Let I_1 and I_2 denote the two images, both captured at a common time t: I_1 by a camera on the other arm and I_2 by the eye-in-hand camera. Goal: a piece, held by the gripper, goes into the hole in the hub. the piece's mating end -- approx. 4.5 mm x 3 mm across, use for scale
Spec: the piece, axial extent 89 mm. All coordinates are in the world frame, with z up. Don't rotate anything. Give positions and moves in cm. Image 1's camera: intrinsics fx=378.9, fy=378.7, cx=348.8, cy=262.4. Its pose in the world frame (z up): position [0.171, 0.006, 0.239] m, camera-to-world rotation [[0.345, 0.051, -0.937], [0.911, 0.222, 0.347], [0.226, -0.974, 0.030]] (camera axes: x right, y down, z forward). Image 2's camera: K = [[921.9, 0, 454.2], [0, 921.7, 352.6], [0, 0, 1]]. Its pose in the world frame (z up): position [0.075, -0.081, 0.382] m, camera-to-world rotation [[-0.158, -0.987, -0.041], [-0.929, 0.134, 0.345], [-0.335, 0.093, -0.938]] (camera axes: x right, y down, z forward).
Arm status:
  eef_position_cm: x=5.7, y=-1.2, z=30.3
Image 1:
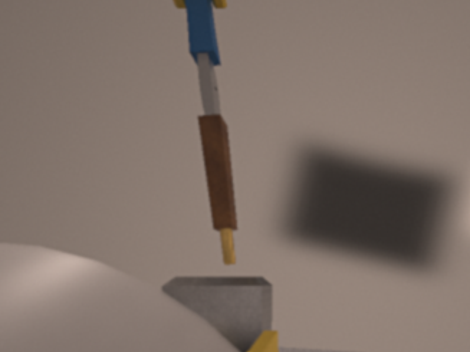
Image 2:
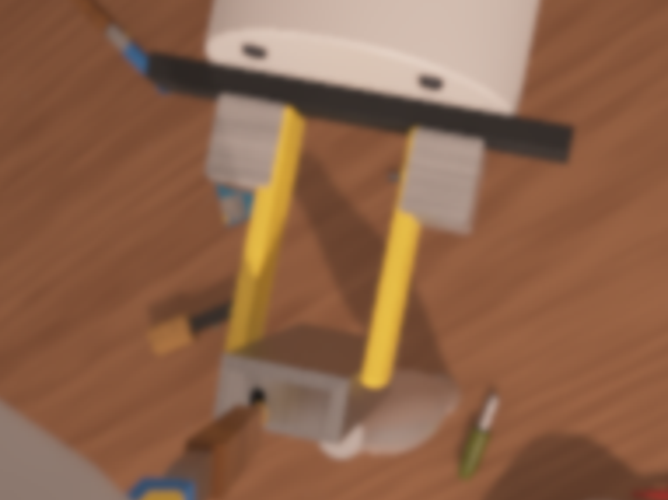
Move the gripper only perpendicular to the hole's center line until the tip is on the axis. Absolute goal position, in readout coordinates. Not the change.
x=5.9, y=-1.1, z=30.3
